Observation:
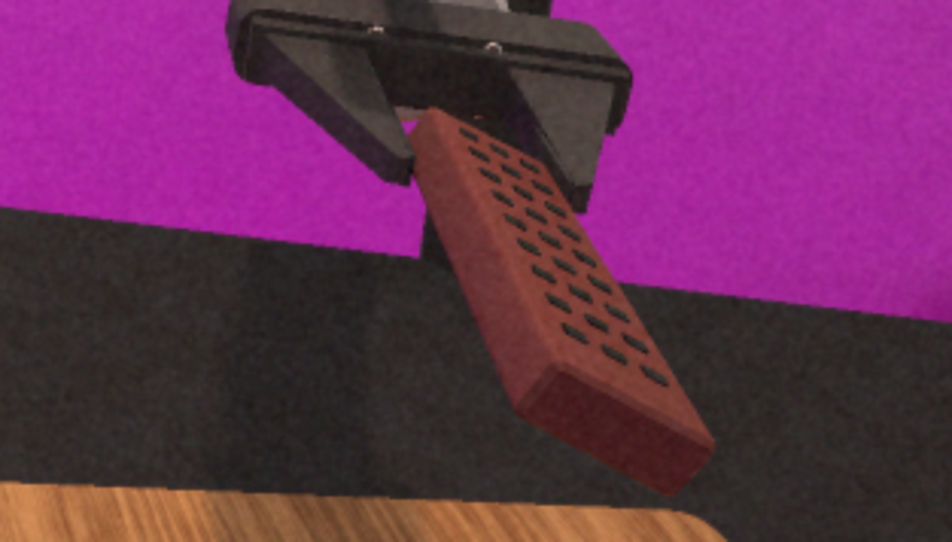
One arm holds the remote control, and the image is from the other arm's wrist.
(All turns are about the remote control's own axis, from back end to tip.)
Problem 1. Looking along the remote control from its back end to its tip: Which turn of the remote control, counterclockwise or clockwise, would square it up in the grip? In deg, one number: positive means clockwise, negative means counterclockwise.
21
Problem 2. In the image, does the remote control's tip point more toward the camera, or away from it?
toward
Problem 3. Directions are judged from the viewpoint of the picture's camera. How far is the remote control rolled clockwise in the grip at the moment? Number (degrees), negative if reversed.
21
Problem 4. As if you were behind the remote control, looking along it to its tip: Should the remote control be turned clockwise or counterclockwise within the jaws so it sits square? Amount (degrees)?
clockwise, 21 deg
